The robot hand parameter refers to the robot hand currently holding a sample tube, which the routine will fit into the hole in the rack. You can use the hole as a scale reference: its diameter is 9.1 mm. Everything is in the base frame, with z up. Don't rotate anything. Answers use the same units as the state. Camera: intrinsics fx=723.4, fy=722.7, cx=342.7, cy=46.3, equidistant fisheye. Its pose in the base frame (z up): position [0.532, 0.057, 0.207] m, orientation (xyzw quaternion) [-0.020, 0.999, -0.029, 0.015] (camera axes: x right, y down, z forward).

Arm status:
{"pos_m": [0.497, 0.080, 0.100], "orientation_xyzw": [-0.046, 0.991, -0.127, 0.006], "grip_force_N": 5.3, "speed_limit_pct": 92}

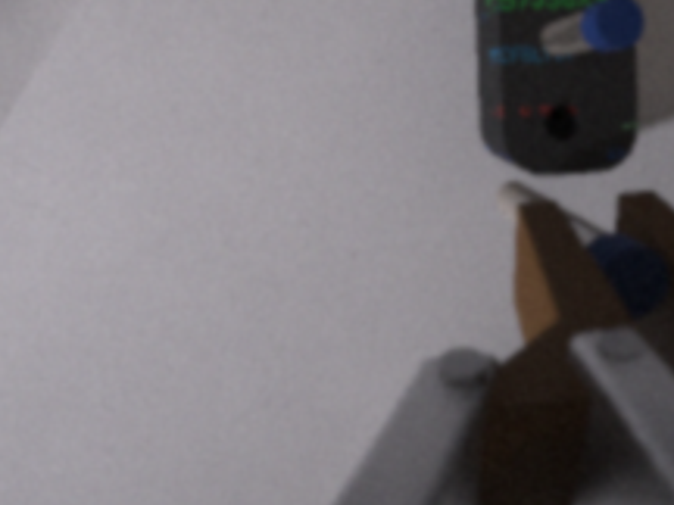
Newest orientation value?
[-0.046, 0.991, -0.127, 0.006]

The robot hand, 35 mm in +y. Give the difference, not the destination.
[0.000, 0.035, 0.000]

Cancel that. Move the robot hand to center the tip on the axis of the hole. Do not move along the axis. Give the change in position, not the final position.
[-0.013, -0.017, 0.000]
